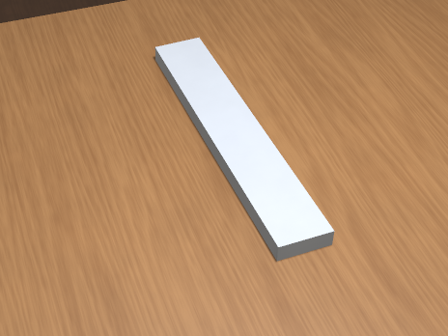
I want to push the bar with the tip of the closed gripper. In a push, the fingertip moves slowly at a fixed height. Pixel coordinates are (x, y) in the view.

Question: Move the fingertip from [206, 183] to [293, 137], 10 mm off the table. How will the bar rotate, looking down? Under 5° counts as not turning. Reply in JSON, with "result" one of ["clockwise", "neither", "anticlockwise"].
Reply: {"result": "anticlockwise"}
